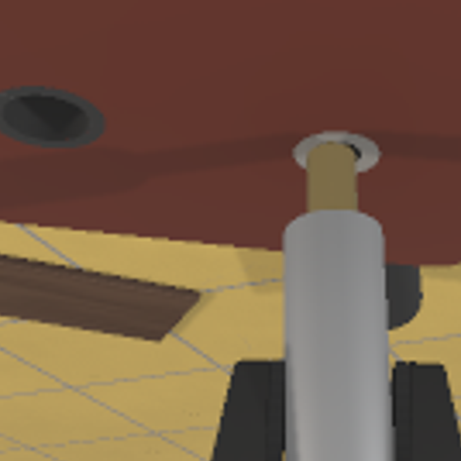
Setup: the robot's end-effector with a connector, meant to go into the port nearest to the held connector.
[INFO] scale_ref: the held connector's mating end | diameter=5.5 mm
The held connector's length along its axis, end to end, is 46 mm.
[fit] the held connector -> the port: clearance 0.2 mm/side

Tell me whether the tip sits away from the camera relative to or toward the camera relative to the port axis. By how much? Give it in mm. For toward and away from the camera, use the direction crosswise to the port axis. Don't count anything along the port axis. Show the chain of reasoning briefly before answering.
Tip at (330, 151), port at (336, 154)
Gap along the axis ≈ 1.5 mm
Pushed straight in, it lands at (331, 139)
Its miss has a component of 14.8 px toward the camera
Scale that way ≈ 4.42 px/mm
Offset = 14.8 / 4.42 = 3.3 mm
Answer: toward, 3.3 mm
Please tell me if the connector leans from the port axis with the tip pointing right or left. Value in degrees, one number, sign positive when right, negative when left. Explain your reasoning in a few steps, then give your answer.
Tip at (330, 151)
30 mm back along its center line: (338, 398)
If it were straight, that would be at (326, 405)
The difference has a component of 11.1 px right
At about 9.89 px/mm, that's 11.1 / 9.89 = 1.1 mm
Its rear end leans asin(1.1 / 30) = 2° that way, so its tip points left
Answer: -2
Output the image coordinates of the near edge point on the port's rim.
(337, 141)
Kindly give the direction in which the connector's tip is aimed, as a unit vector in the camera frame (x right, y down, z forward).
[-0.03, -0.86, 0.51]
